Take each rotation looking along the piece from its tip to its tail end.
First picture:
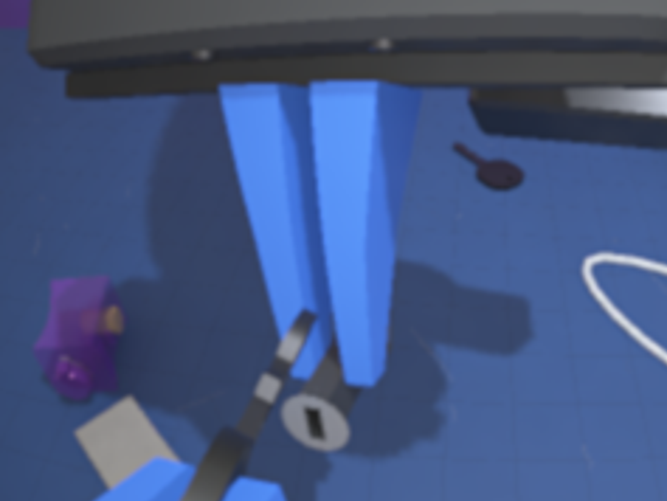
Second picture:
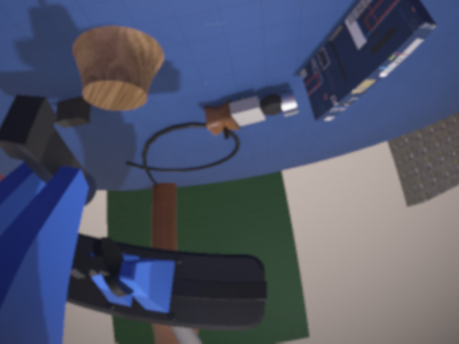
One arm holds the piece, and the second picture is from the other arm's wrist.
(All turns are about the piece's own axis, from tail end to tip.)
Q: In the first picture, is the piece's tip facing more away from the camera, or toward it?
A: Away
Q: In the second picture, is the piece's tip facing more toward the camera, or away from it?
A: Toward
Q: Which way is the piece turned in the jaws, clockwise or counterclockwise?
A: Counterclockwise
